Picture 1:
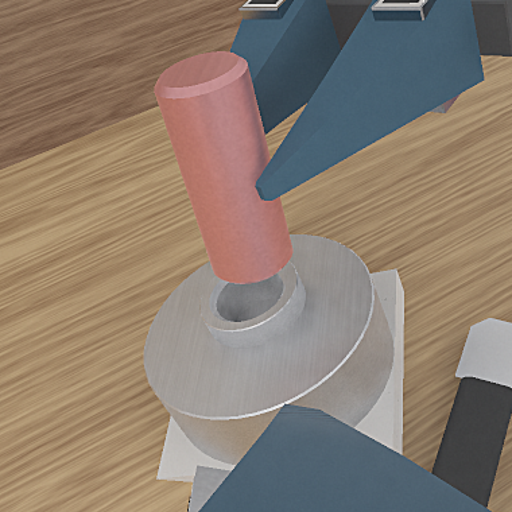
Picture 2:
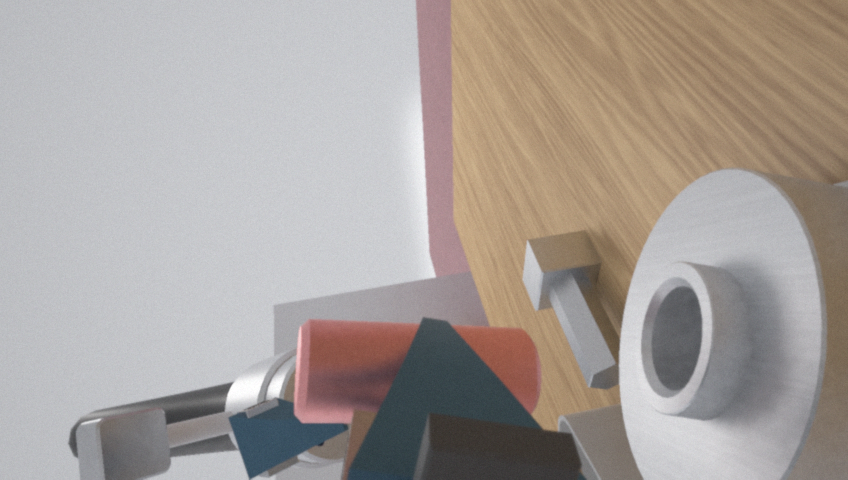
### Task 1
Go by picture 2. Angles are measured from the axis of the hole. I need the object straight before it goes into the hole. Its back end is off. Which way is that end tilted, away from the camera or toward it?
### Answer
Toward the camera.

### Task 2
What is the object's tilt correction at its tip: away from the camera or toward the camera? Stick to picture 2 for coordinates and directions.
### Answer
The tip needs 8° toward the camera.

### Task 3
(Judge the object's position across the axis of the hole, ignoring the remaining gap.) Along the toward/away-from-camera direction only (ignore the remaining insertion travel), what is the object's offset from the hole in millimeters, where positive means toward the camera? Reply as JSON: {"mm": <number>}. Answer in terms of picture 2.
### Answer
{"mm": -21.2}

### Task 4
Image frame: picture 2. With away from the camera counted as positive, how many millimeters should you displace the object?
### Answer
-21.2 mm

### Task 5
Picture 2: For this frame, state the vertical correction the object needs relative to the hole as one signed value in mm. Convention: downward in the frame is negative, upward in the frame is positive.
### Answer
+15.8 mm

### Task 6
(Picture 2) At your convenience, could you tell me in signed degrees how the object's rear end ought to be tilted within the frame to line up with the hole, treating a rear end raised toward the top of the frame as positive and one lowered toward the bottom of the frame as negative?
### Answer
+6°
